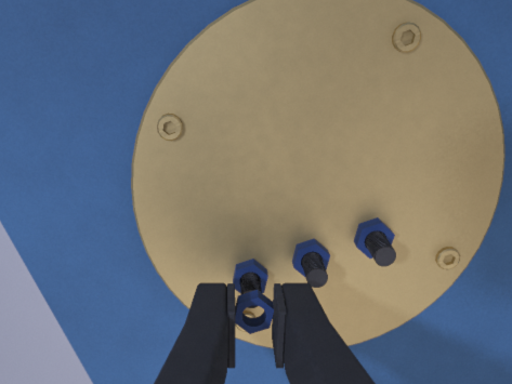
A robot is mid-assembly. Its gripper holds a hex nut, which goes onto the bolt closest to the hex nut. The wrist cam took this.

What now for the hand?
It's lined up and straight, so slide it straight on.
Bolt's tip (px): [251, 299]
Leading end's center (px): [253, 307]
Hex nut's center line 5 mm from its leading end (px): [254, 316]
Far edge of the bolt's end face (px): [252, 308]
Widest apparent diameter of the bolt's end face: 21 px
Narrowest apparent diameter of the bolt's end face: 19 px
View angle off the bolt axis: 26.8°
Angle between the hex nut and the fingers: 0.0°
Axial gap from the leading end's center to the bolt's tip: 4.8 mm
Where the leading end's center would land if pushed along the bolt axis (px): [252, 299]
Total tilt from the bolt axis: 0.2°
